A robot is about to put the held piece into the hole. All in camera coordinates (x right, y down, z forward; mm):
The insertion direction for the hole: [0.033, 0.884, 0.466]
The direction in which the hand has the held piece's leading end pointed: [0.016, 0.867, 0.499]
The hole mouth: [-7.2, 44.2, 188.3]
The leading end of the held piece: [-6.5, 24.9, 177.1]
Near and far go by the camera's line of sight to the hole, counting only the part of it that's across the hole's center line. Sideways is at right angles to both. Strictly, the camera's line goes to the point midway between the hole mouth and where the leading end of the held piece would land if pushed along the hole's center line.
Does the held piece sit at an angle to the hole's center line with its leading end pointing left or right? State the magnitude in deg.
Left, 1°
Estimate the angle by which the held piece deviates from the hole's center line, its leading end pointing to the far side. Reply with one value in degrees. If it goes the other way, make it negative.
2
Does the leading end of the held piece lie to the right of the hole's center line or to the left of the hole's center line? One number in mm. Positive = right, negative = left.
1
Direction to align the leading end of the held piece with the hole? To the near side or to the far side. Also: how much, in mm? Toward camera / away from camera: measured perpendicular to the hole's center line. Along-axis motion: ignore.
Far side, 1 mm
